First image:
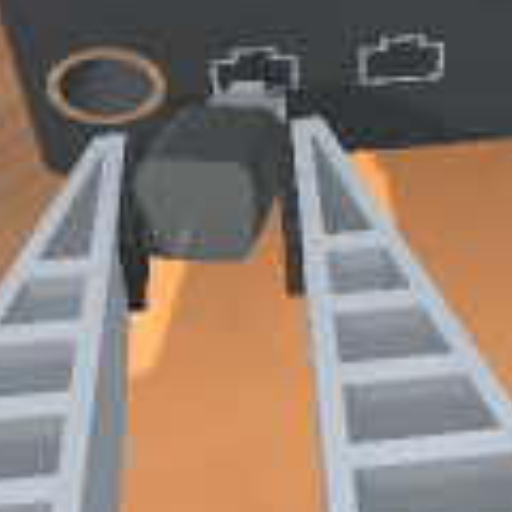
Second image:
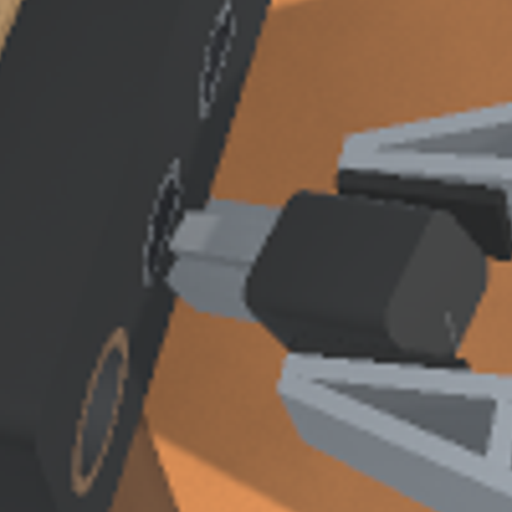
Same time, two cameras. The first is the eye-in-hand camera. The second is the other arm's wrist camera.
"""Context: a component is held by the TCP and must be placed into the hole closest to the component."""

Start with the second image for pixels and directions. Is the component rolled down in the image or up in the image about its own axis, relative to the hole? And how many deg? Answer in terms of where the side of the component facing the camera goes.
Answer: 0.0°
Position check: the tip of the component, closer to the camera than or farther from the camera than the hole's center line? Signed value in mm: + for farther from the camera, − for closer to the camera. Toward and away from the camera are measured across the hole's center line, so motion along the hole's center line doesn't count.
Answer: 2.5
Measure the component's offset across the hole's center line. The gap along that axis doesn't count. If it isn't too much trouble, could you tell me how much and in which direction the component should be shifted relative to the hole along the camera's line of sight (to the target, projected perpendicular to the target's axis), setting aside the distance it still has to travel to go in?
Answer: 2.5 mm toward the camera
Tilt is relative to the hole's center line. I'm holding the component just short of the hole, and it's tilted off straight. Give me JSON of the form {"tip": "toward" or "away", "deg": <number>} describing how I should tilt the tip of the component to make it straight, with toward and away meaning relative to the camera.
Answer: {"tip": "toward", "deg": 34.6}
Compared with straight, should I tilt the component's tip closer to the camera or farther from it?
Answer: Closer to the camera.
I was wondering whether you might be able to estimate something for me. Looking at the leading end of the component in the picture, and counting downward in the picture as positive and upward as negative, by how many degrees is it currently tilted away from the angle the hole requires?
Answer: +1.8°
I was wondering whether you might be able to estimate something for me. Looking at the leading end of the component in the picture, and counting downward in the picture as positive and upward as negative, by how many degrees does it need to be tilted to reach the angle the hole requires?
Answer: -1.8°
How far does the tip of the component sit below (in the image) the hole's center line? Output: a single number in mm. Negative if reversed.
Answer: 2.4
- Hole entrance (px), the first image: [255, 75]
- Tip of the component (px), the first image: [250, 114]
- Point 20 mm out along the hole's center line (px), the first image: [261, 181]
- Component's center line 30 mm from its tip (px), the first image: [204, 193]
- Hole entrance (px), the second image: [162, 223]
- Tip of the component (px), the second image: [202, 253]
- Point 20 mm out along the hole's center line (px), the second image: [327, 259]
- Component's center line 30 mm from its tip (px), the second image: [398, 288]
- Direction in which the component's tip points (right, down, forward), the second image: [-0.78, -0.04, 0.63]
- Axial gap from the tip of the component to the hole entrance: 5.0 mm
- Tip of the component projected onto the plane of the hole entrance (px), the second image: [161, 245]
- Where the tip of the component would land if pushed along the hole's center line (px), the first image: [249, 89]
